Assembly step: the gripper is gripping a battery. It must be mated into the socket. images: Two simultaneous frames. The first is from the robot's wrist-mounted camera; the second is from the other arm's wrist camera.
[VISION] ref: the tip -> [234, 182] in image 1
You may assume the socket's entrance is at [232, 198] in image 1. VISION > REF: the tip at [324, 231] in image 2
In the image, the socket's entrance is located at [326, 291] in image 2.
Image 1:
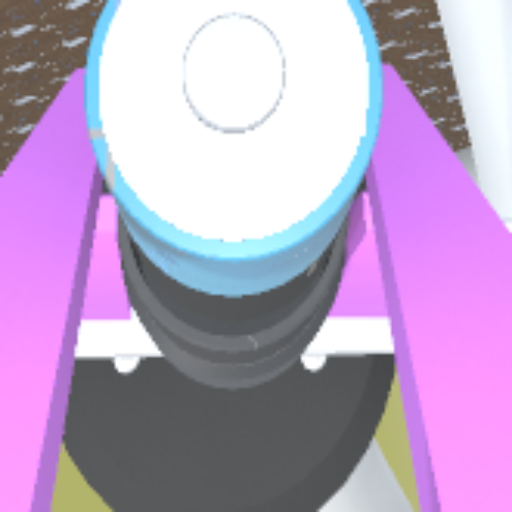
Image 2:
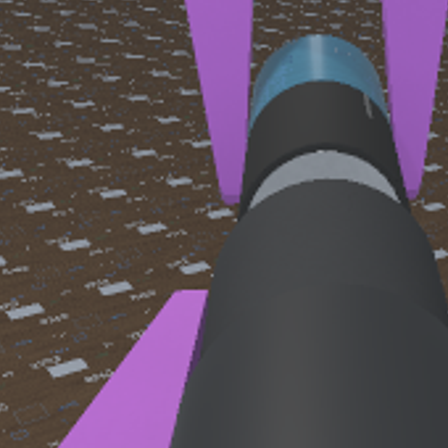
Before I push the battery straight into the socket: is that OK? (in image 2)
Yes. It's lined up and straight, so push it straight in.

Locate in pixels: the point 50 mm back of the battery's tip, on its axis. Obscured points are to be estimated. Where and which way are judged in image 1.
[233, 73]

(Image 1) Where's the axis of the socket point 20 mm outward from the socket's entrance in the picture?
[232, 168]

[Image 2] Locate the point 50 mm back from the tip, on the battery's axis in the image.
[317, 99]

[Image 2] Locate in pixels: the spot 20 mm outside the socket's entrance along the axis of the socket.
[322, 213]

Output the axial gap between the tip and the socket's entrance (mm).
14.1 mm

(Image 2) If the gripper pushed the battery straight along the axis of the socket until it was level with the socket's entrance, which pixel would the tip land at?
[327, 288]

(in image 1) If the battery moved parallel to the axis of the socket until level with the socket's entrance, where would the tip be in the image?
[234, 202]

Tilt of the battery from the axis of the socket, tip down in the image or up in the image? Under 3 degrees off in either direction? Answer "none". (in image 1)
none

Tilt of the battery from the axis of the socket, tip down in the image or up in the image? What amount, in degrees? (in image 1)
0 degrees
